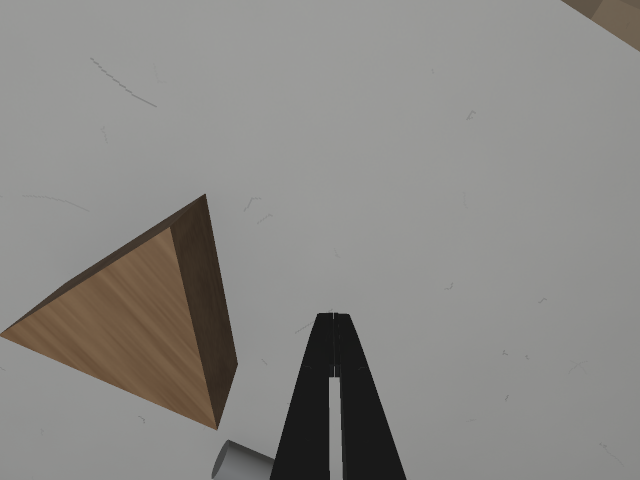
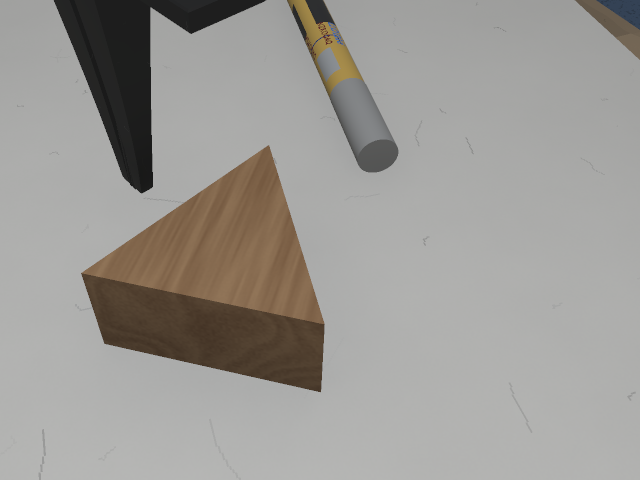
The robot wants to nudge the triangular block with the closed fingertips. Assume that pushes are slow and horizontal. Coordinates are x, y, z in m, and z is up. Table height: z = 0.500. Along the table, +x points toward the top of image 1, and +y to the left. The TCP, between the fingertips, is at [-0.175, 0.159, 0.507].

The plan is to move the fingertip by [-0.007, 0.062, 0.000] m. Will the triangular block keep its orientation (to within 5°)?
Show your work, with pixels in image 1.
The push goes from [333, 317] to [171, 330].
In image 1, it goes mostly left.
The center of mass is at [152, 309]. Projected to the push's height, it's at [163, 294].
The push's line passes below the center of mass.
Pushing left, below the center of mass, turns it clockwise.
Answer: No

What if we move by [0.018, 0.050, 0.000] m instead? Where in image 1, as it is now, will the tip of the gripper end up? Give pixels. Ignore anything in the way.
[193, 272]
